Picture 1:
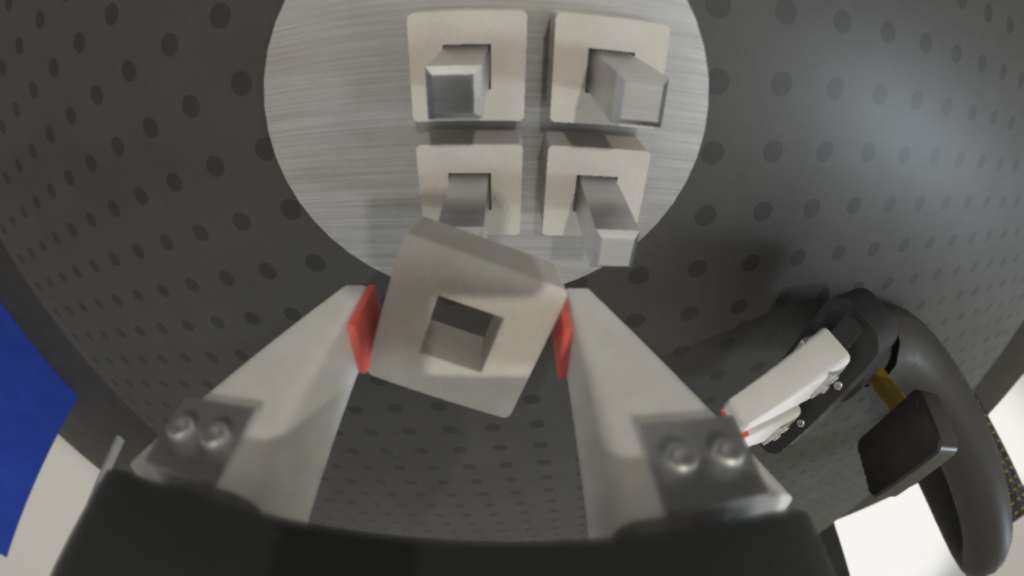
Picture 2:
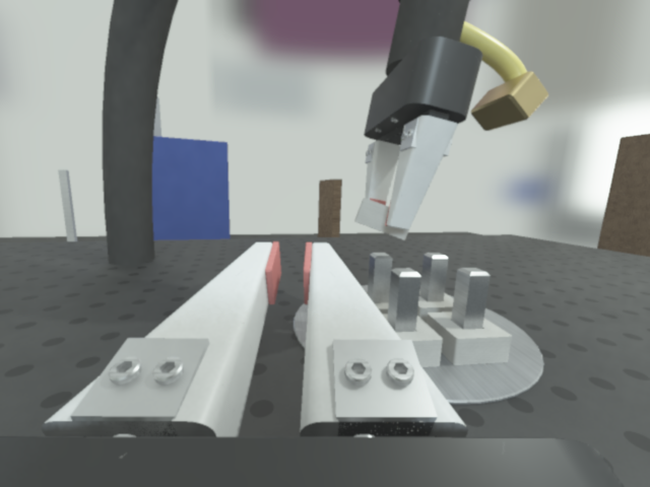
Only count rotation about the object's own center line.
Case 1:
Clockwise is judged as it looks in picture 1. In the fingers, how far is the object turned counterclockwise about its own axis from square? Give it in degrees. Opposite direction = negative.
-20
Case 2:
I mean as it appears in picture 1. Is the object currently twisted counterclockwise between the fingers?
No
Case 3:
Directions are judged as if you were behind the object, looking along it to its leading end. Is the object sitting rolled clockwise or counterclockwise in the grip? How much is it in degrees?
20° clockwise
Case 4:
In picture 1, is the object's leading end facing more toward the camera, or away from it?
Away
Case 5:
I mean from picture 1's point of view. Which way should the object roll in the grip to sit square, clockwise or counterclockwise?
Counterclockwise
